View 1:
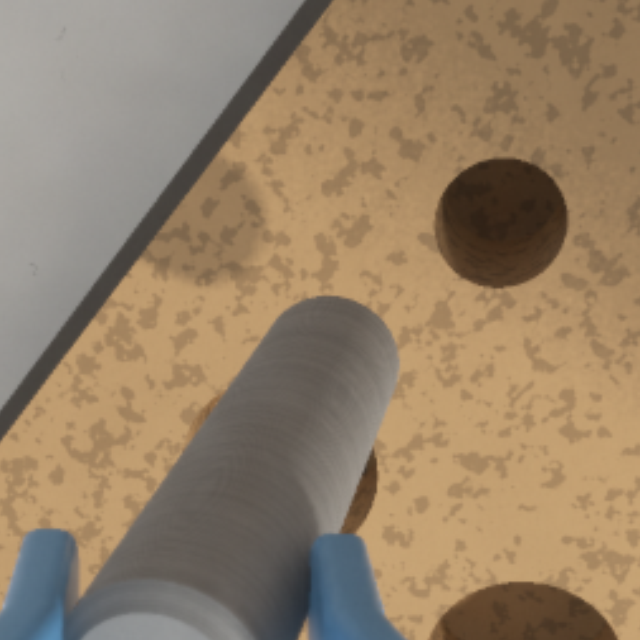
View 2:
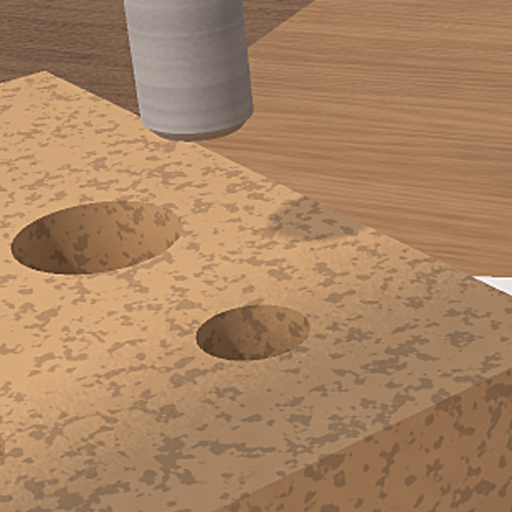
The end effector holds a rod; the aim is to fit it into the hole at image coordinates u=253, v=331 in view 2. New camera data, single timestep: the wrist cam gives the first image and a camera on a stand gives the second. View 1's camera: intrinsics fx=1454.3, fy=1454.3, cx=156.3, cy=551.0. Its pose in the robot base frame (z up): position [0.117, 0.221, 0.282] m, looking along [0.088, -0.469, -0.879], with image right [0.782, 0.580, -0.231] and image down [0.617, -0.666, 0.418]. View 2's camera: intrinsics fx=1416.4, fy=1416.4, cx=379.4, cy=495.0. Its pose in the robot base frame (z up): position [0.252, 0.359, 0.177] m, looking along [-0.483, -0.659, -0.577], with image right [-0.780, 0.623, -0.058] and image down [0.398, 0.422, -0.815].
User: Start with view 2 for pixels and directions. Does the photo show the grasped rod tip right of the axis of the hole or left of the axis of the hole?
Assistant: Left
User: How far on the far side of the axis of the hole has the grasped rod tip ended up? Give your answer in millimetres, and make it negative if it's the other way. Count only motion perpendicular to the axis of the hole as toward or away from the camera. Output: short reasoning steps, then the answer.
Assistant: View 2: tip at (198, 126), hole at (253, 331)
View 1: tip at (332, 359), hole at (500, 224)
Let g be the gap along the axis, d the offset away from view 2's camera, and s the offset to the right in view 2
s ≈ -4.5 mm
In view 2 it looks 34.6 mm out along the axis: 0.88 g + 0.47 d + 0.01 s = 34.6
In view 1 it looks -20.3 mm across the axis (right is positive): -0.92 d - 0.39 s = -20.3
Solving: g = 26.6 mm, d = 24.0 mm
Answer: 24.0
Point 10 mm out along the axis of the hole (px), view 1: (498, 240)
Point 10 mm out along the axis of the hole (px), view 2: (246, 276)
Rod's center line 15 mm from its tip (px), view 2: (187, 34)
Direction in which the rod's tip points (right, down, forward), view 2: [0.05, 0.83, 0.55]
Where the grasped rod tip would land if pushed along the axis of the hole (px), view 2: (218, 270)
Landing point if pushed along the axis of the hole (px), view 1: (353, 306)
